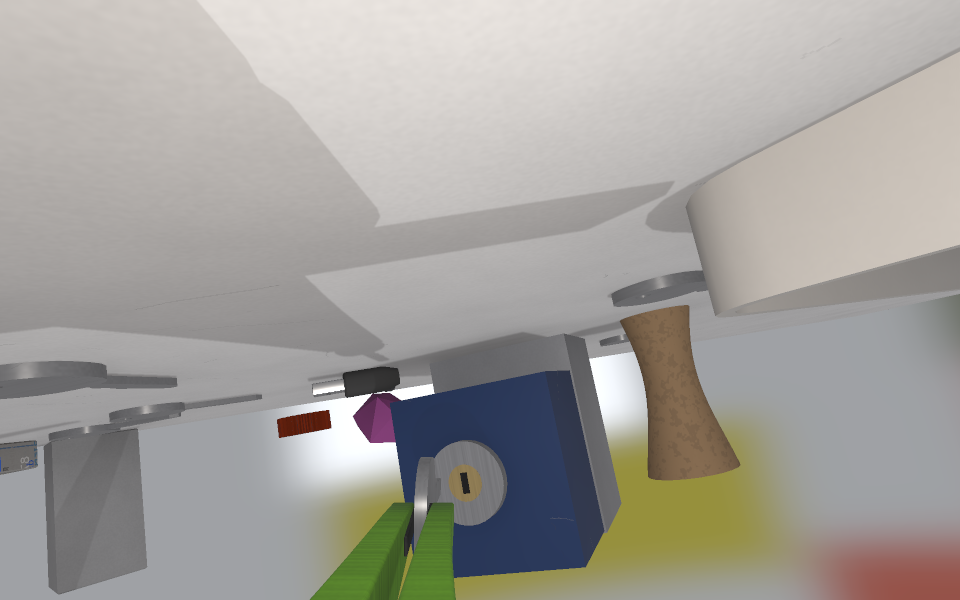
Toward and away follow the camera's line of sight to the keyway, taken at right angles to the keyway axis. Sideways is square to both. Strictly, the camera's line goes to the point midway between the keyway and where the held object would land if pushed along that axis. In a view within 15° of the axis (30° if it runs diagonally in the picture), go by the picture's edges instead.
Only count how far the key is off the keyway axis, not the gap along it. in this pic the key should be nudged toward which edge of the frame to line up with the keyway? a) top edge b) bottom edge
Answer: b
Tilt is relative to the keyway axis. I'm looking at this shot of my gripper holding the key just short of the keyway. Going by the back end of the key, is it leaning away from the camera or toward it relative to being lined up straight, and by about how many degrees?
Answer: Toward the camera, 20°
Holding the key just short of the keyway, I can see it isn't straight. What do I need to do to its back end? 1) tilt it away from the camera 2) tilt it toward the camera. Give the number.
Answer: 1
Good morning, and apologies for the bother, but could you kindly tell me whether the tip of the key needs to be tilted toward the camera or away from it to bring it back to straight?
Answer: Toward
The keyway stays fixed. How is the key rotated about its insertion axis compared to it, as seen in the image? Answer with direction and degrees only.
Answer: clockwise 11 degrees
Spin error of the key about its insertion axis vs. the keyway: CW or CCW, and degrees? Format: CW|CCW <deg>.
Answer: CW 11
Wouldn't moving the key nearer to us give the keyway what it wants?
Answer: Yes
